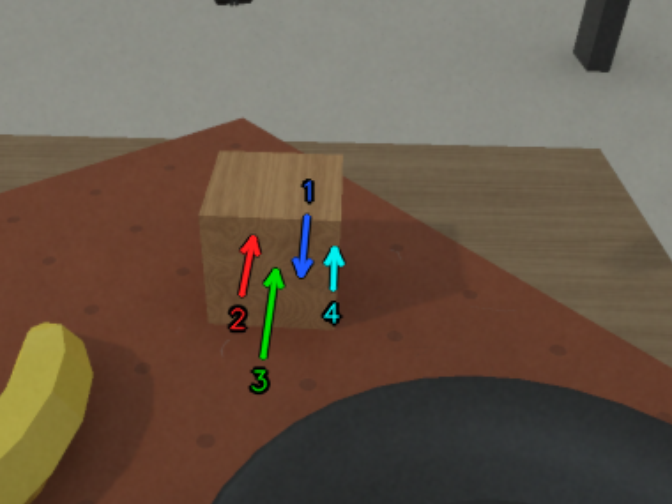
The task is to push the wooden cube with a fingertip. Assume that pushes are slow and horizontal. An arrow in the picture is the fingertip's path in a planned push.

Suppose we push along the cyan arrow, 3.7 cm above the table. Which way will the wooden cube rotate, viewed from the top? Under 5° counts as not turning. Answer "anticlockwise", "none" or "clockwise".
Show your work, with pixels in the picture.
The push goes from (333, 288) to (334, 249).
In the picture, it goes mostly up.
The center of mass is at (276, 238). Projected to the push's height, it's at (275, 226).
The push's line passes right of the center of mass.
Pushing up, right of the center of mass, turns it counterclockwise.
Answer: anticlockwise
